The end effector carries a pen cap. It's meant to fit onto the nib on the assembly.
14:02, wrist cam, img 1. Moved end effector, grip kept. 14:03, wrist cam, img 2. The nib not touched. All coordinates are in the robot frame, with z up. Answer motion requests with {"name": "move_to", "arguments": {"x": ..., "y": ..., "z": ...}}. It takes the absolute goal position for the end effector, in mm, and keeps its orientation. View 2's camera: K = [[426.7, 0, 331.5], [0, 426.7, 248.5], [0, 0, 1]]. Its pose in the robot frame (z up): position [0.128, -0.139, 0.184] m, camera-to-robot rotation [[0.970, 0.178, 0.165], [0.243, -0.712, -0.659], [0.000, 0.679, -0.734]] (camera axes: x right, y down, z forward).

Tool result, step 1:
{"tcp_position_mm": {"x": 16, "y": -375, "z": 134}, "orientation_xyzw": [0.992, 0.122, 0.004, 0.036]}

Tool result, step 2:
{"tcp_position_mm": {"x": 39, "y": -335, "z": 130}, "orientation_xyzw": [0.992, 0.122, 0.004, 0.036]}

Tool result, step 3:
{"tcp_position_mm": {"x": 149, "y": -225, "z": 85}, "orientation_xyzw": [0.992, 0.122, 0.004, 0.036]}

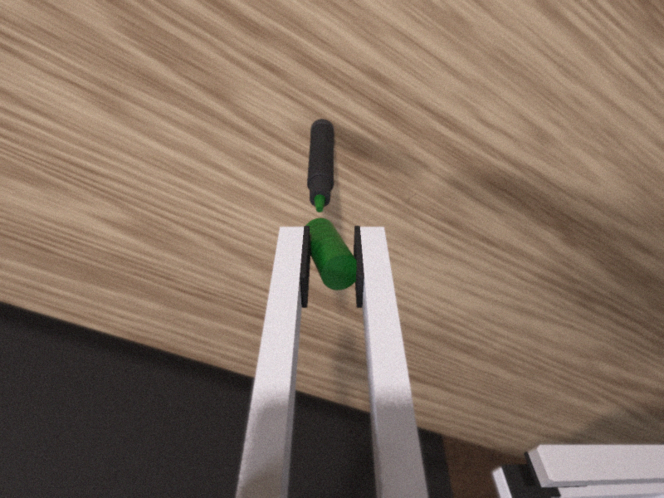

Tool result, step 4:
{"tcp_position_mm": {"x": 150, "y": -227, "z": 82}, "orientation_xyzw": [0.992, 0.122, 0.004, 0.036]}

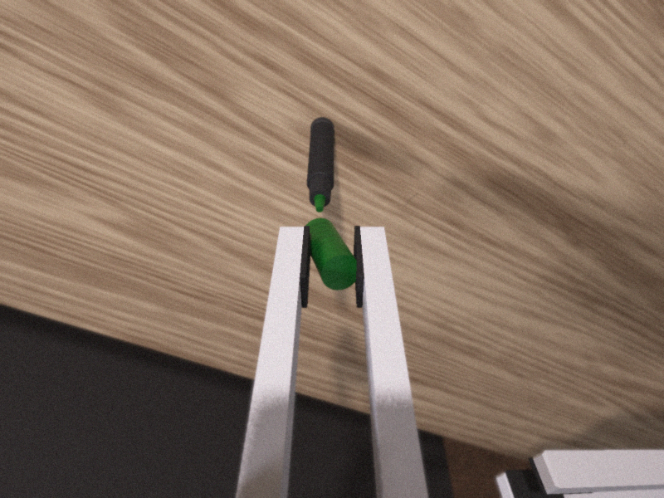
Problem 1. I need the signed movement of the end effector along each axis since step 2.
{"x": 111, "y": 108, "z": -48}
